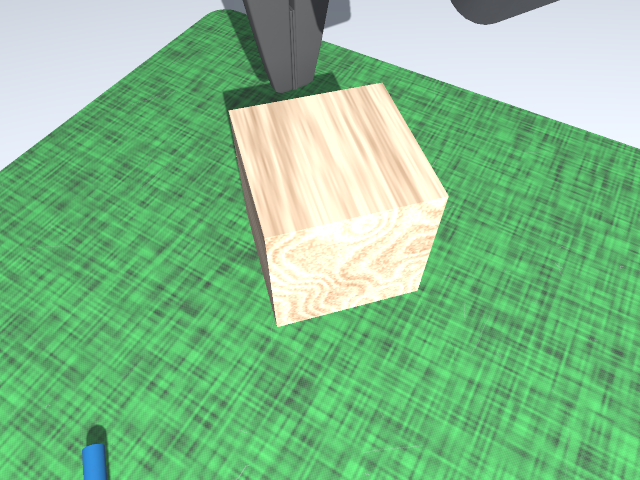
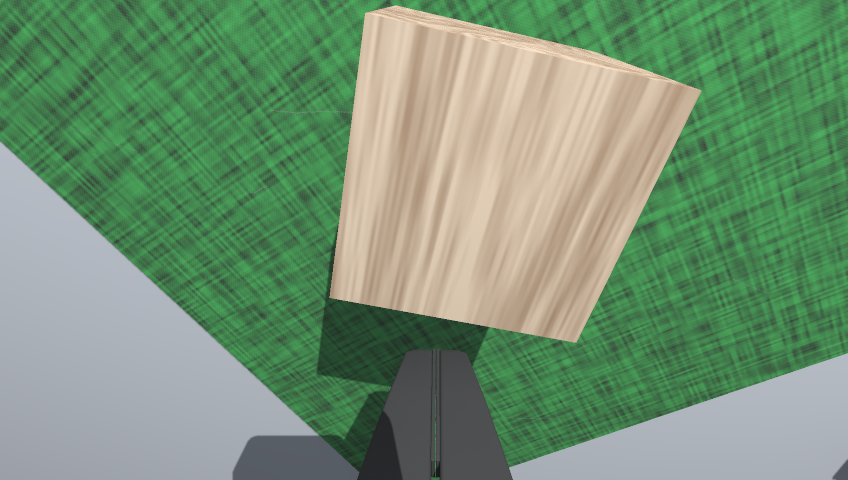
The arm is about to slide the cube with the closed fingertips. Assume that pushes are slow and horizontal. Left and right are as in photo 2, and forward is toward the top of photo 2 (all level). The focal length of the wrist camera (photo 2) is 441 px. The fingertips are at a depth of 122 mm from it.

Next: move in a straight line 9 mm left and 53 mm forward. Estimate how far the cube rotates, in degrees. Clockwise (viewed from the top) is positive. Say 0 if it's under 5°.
21

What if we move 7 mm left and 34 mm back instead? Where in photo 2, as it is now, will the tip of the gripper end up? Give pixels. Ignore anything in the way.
(413, 437)

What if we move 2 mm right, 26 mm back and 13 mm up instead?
(443, 459)

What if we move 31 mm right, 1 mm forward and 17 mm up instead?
(563, 406)
